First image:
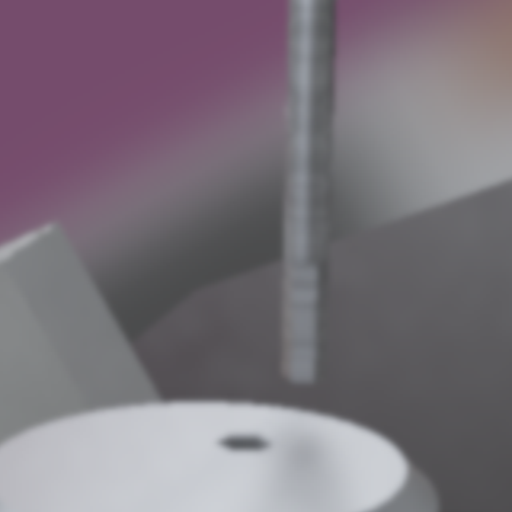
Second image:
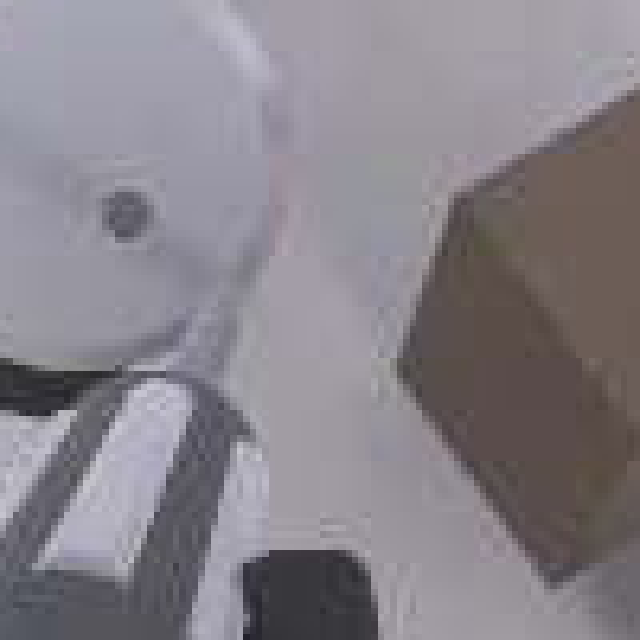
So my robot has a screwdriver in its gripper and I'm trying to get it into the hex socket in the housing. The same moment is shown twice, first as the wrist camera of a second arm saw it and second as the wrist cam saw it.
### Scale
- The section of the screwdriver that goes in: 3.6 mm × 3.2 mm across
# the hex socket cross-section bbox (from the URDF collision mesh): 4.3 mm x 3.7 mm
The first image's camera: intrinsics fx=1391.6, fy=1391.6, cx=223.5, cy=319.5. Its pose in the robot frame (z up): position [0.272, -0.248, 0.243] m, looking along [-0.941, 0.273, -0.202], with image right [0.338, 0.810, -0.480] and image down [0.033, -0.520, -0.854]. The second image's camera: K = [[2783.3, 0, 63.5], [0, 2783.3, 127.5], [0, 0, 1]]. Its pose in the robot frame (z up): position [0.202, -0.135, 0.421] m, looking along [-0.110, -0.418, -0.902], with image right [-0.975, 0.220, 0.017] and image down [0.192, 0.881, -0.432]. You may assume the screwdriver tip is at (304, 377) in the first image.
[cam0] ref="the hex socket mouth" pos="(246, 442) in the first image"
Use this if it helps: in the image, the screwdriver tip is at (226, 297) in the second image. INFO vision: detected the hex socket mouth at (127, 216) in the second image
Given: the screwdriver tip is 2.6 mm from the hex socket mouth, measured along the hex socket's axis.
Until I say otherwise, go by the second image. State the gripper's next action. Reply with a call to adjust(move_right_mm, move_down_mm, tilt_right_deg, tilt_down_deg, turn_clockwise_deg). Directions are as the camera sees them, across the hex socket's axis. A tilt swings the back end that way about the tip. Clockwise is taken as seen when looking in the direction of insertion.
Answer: adjust(-8.1, -6.3, 2, 0, -8)
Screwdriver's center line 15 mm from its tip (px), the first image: (308, 197)
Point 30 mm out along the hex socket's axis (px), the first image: (246, 41)
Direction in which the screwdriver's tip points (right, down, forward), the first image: [-0.01, 0.96, 0.26]
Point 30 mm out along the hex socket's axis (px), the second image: (111, 249)
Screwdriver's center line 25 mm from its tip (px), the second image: (211, 335)
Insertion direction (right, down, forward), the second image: [0.06, -0.05, 1.00]
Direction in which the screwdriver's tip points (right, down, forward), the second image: [0.10, -0.05, 0.99]
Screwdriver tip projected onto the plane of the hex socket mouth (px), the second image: (226, 293)
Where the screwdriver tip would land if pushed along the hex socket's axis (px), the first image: (303, 408)

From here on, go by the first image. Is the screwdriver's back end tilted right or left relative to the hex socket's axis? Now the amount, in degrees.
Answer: 1° right
